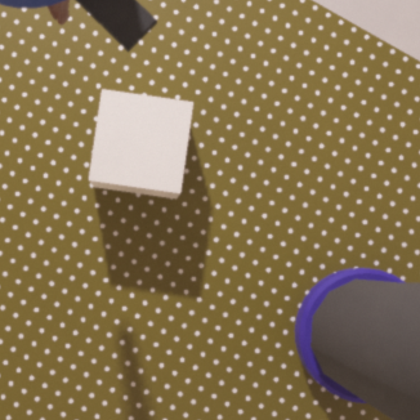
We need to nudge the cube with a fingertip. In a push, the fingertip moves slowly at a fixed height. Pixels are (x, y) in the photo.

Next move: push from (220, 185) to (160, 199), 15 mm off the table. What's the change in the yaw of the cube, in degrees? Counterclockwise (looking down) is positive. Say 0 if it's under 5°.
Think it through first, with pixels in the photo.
In the photo, it goes mostly left.
The center of mass is at (141, 146).
The push's line passes below the center of mass.
Pushing left, below the center of mass, turns it clockwise.
Answer: -23
